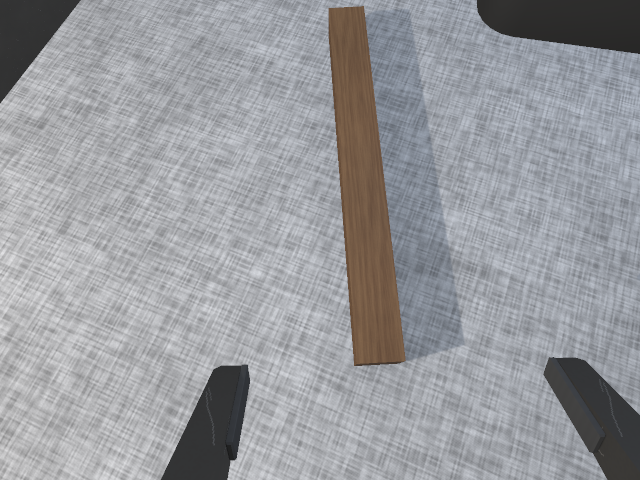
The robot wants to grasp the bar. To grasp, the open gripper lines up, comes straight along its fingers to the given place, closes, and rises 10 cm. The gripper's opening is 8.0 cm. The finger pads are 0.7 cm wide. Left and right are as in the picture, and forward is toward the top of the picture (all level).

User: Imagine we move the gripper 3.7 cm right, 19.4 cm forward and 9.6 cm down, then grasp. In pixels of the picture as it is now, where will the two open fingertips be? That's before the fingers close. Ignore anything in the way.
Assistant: [350, 62] and [475, 58]

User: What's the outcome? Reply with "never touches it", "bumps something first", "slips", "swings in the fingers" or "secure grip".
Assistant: bumps something first

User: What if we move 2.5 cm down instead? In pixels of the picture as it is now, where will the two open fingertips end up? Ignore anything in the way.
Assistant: [263, 374] and [507, 369]

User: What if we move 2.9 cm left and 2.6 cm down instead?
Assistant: [175, 374] and [417, 369]

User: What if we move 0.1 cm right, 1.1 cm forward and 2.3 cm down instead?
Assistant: [267, 338] and [508, 332]

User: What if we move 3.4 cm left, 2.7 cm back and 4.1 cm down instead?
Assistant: [168, 457] and [401, 453]
